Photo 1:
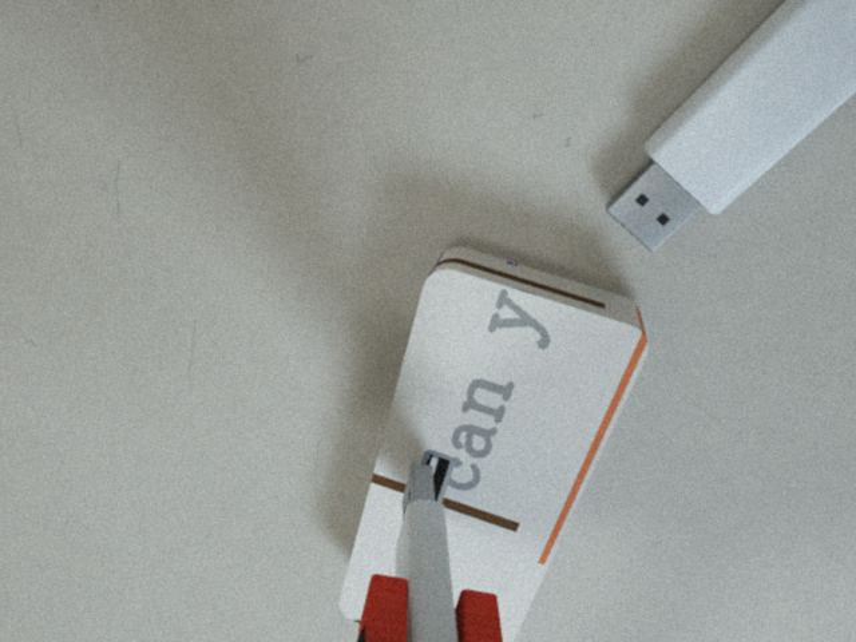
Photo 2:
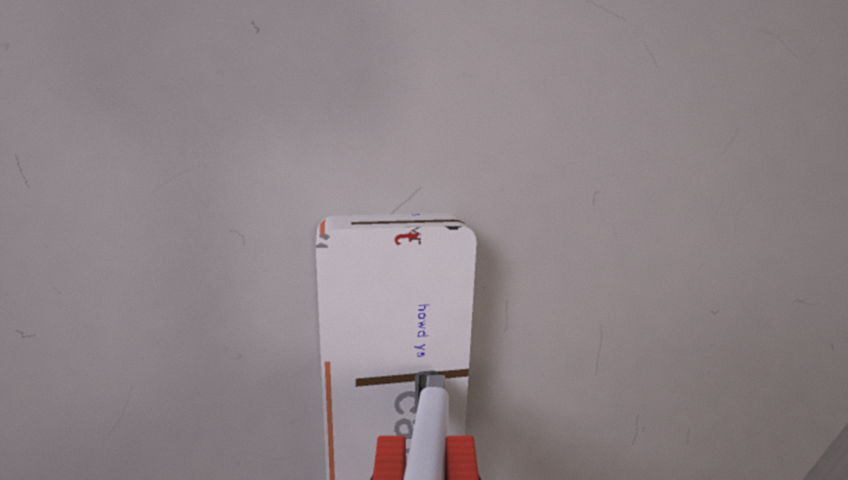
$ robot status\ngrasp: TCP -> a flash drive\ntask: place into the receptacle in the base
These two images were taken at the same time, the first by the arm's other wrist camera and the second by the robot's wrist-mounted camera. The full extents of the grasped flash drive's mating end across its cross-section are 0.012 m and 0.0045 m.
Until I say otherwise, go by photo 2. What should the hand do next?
Tilt the flash drive's rear end 14 degrees right and 10 degrees away from the camera, pivoting on its tip. Move the flash drive 3.1 mm left. Then push it straight in.
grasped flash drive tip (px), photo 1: (416,483)
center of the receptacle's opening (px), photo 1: (433,478)
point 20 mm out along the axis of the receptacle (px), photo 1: (412,543)
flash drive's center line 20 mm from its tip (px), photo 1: (420,562)
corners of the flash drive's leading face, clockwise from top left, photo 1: (411,462), (432,464), (421,502), (401,500)
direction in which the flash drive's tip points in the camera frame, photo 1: [-0.05, -0.55, 0.83]
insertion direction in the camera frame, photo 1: [0.20, -0.40, 0.89]
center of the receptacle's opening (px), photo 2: (426,391)
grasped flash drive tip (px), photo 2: (437,392)
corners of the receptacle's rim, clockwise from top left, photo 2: (418,374), (434,373), (433,408), (418,409)
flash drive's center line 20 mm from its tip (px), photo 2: (432,433)
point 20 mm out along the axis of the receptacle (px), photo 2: (440,436)
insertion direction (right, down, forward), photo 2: [-0.19, -0.30, 0.93]
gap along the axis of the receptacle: 2.3 mm
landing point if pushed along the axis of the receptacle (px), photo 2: (436,388)
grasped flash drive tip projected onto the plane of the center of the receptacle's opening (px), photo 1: (419,476)
